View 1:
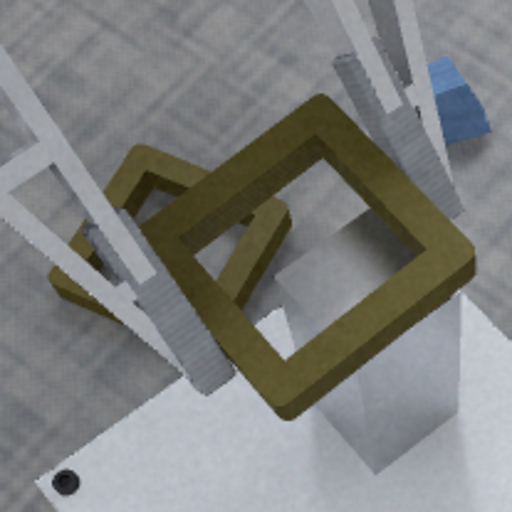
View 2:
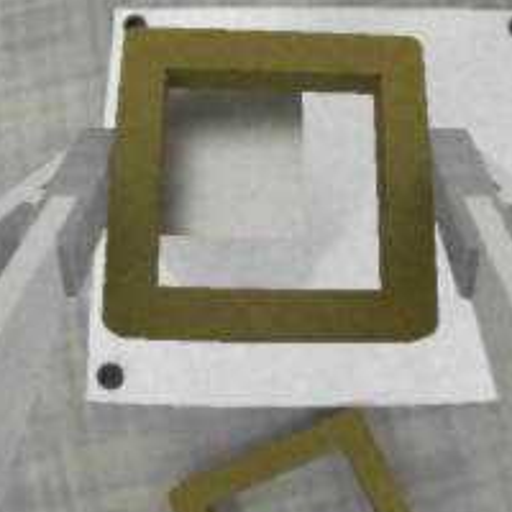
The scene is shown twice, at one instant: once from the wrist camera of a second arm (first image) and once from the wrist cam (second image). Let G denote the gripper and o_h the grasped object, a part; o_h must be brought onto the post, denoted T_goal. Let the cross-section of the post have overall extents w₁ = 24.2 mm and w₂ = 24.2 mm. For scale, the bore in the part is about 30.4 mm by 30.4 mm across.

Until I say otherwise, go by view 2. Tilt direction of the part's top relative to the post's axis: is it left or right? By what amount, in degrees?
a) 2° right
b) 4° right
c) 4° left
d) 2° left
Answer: b

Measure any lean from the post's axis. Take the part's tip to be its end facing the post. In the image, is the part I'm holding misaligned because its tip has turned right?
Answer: No

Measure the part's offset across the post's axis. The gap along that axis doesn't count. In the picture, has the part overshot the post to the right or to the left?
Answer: It has overshot to the right.

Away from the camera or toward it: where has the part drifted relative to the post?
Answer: Toward it

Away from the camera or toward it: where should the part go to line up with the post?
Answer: Away from it
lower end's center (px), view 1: (308, 264)
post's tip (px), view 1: (367, 283)
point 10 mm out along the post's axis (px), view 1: (363, 252)
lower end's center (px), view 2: (270, 190)
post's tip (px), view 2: (222, 158)
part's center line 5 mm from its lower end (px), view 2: (272, 179)
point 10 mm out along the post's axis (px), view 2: (216, 135)
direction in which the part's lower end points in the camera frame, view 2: [-0.08, 0.39, 0.92]
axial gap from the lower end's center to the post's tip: 6 mm
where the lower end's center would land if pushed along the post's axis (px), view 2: (271, 201)
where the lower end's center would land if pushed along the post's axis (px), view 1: (312, 281)
